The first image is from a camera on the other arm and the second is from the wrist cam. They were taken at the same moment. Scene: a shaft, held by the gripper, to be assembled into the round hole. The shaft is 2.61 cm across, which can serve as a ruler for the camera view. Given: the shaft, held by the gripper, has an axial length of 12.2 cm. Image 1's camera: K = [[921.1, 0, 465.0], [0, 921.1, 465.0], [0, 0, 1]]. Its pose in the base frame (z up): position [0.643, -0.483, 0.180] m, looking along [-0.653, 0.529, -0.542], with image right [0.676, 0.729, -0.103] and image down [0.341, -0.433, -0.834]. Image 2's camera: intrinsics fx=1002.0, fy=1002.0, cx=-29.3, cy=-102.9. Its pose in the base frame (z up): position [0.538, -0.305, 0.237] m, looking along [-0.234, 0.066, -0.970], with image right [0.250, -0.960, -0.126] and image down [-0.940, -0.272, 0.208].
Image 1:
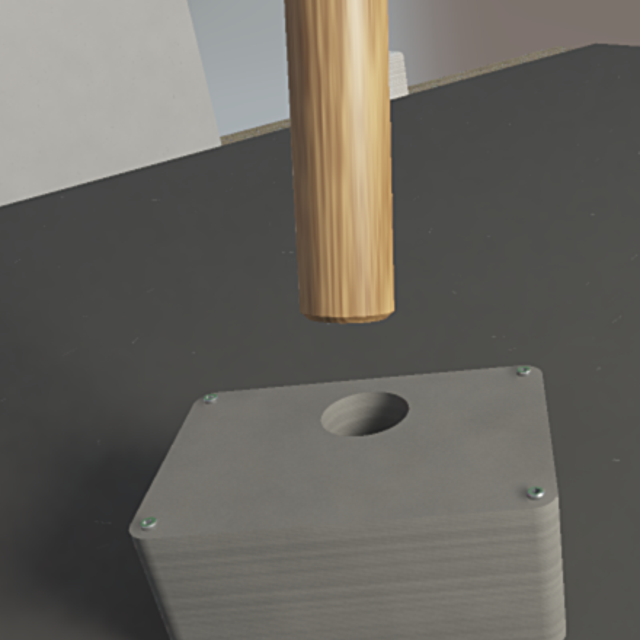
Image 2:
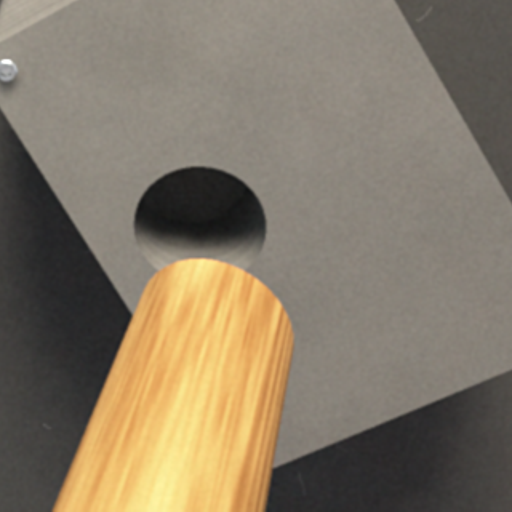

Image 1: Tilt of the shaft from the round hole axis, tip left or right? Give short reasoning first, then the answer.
Tip at (347, 317)
50 mm back along its center line: (340, 126)
If it were straight, that would be at (312, 132)
The difference has a component of 29.1 px right
At about 3.92 px/mm, that's 29.1 / 3.92 = 7.4 mm
Its tail end leans asin(7.4 / 50) = 9° that way, so its tip points left
Answer: Left
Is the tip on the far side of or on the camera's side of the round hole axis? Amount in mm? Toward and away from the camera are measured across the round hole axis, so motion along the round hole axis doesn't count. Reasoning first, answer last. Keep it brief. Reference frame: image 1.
Image 1: tip at (347, 317), round hole at (365, 413)
Image 2: tip at (216, 320), round hole at (199, 226)
Let g be the gap along the axis, d the offset away from image 1's camera, and s the offset to the right in image 1
s ≈ 0.1 mm
In image 1 it looks 27.1 mm out along the axis: 0.88 g + 0.48 d = 27.1
In image 2 it looks 0.0 mm across the axis (right is positive): -0.86 d - 0.52 s = 0.0
Solving: g = 30.8 mm, d = -0.1 mm
Answer: Camera's side, 0.1 mm
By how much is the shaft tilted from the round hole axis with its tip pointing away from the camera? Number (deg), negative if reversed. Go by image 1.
-14
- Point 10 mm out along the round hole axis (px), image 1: (359, 383)
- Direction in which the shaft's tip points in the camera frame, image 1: [0.00, 0.95, 0.30]
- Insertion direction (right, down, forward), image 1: [0.10, 0.83, 0.54]
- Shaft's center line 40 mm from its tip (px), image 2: (163, 500)
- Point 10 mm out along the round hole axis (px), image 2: (204, 253)
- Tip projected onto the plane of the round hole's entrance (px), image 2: (199, 225)
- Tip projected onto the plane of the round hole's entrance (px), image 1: (365, 413)
